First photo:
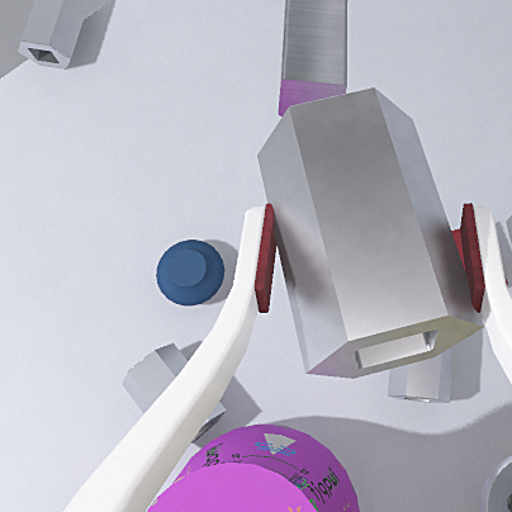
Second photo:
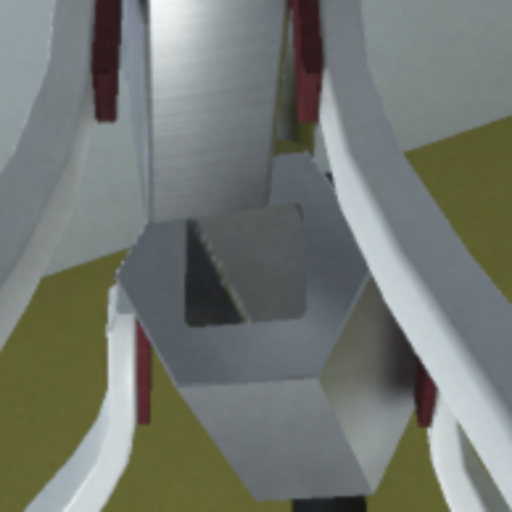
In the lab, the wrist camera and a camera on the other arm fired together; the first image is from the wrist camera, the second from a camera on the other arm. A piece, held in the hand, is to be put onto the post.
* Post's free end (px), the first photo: [311, 101]
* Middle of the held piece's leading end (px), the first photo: [335, 135]
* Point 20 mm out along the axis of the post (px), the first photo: [308, 190]
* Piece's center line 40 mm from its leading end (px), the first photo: [394, 344]
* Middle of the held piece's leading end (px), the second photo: [244, 264]
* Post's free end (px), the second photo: [198, 159]
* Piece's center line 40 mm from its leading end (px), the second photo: [309, 391]
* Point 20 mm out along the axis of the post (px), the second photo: [196, 245]
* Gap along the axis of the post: 11.9 mm
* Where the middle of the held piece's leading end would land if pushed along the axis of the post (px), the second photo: [249, 213]
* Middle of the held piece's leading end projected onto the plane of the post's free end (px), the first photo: [336, 82]
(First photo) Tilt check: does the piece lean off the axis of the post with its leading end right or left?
Left
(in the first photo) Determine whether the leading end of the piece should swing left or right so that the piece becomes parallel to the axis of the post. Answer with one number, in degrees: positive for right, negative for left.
14.3
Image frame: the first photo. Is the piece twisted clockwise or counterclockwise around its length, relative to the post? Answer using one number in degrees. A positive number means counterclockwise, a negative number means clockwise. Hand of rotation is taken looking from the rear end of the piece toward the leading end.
10.1
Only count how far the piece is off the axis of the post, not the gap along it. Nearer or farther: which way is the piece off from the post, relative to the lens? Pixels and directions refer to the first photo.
Nearer
